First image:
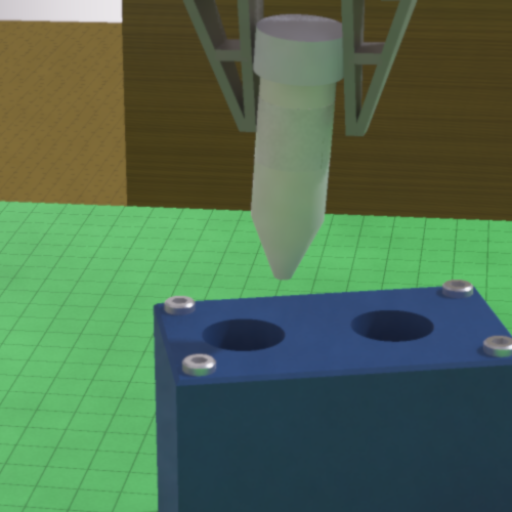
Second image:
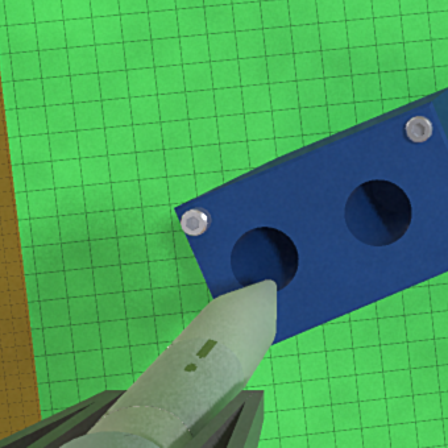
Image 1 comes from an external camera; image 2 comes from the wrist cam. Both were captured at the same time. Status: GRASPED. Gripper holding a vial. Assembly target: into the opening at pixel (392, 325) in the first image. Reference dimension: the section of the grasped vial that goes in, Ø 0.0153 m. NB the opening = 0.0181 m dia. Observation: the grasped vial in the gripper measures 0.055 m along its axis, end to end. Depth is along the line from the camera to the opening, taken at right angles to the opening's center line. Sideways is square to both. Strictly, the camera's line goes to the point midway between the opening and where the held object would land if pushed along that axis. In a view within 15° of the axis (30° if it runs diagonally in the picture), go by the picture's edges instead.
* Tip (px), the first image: (282, 276)
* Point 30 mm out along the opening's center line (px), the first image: (396, 194)
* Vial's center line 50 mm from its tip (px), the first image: (300, 50)
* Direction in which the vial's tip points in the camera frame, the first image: [-0.03, 0.90, 0.43]
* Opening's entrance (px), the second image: (378, 212)
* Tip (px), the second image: (268, 287)
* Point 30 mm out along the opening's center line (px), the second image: (334, 270)
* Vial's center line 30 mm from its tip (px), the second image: (185, 395)
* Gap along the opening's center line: 0.014 m
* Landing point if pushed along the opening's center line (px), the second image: (296, 258)
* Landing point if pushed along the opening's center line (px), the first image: (282, 337)
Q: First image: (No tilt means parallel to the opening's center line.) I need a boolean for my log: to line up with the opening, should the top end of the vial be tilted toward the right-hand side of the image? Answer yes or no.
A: no
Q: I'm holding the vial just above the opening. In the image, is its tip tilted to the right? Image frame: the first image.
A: No
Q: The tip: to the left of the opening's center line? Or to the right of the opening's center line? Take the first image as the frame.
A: Left
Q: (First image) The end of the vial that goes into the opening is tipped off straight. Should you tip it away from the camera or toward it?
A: toward
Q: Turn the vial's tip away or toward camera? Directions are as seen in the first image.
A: toward
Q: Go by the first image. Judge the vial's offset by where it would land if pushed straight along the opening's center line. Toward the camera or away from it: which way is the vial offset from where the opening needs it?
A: Toward
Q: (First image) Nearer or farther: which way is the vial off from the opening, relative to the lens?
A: Nearer
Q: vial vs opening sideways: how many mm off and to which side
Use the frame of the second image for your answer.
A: 8 mm, left
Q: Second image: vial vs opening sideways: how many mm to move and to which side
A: 8 mm, right
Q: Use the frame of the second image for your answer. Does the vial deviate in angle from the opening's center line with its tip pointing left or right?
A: Left
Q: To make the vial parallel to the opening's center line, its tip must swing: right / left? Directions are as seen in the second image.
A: Right
